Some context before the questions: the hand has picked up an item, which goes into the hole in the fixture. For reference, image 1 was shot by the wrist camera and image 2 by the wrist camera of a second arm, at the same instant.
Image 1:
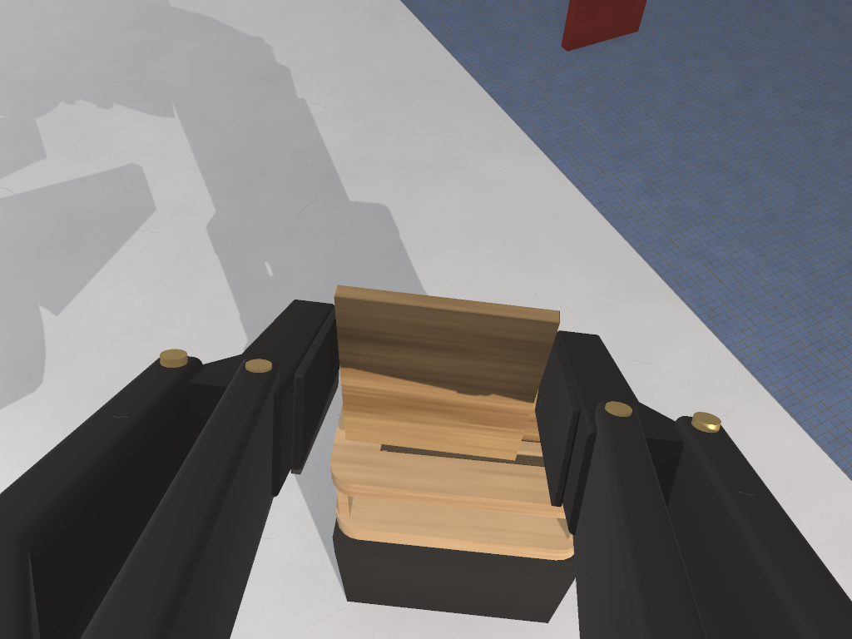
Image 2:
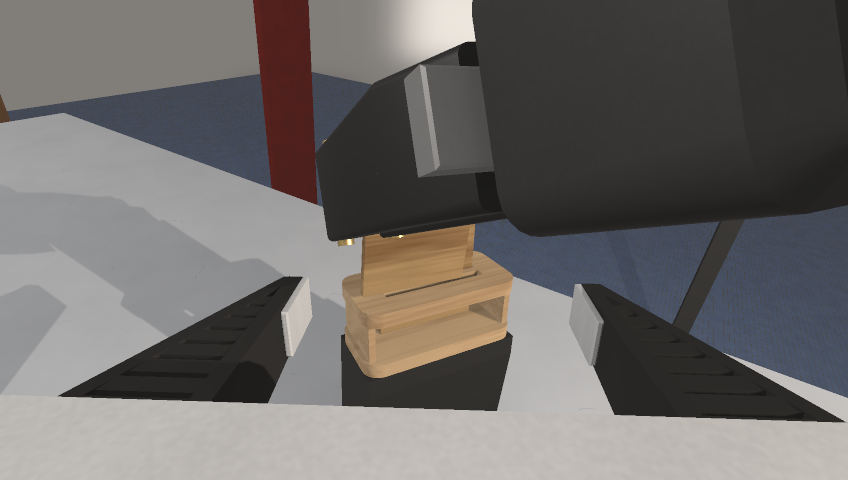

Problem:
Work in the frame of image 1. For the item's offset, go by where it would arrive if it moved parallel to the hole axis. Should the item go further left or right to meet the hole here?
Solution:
right

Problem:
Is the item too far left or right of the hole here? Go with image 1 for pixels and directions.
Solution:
left

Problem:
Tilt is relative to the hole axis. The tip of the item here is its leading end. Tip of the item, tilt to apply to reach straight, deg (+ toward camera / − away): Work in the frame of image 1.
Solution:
5.5°

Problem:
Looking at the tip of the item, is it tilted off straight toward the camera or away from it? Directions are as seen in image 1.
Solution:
Away

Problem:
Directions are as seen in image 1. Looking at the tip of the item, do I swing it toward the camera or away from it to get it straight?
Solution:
Toward

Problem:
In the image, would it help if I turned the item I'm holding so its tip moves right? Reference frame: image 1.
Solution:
Yes
